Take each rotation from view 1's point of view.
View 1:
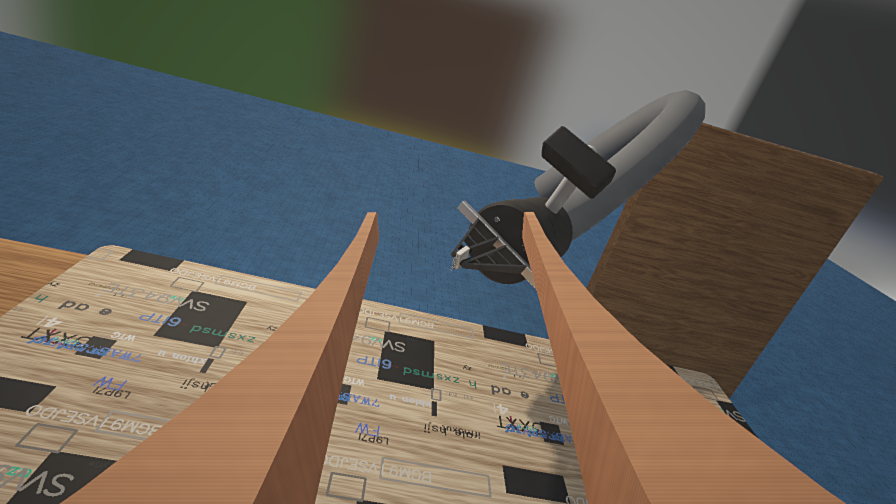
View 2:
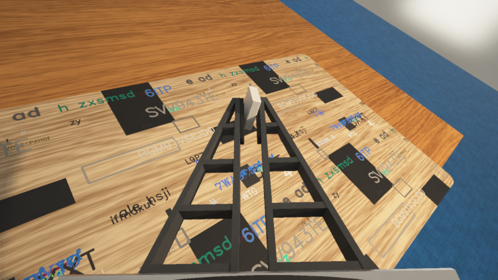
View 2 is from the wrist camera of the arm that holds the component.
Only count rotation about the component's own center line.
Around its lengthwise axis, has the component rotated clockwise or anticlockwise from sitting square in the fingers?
Anticlockwise
